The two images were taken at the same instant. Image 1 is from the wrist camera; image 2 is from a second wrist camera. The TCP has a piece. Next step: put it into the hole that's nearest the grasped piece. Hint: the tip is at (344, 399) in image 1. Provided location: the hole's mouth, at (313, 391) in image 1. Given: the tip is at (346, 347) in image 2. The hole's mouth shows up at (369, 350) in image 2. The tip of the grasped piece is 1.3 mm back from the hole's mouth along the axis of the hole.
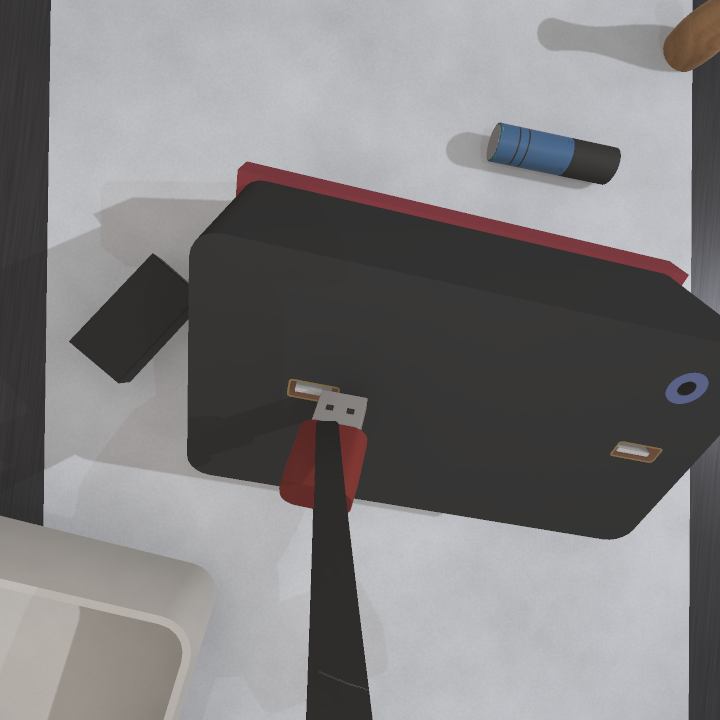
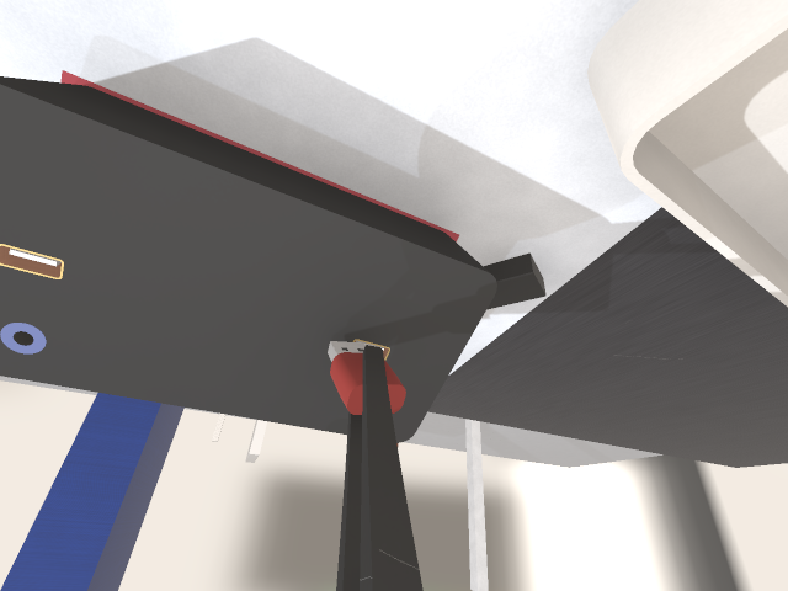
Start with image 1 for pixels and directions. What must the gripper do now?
Tilt the piece's rear end 8° right and 9° towards the camera, pivoting on its tip. Roll it 8° clockwise, as seen from its rear end. Move the piece 8.3 mm left. Then push it straight in.
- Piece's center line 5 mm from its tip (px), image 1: (340, 413)
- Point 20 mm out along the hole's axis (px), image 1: (303, 446)
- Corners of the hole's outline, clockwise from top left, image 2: (355, 339), (389, 348), (383, 360), (349, 351)
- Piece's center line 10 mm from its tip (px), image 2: (355, 362)
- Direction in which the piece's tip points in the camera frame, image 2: [-0.38, -0.33, 0.87]
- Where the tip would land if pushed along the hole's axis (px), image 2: (346, 345)
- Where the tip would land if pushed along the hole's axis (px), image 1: (344, 396)
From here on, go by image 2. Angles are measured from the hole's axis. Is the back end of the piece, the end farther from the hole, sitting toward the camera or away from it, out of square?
Toward the camera
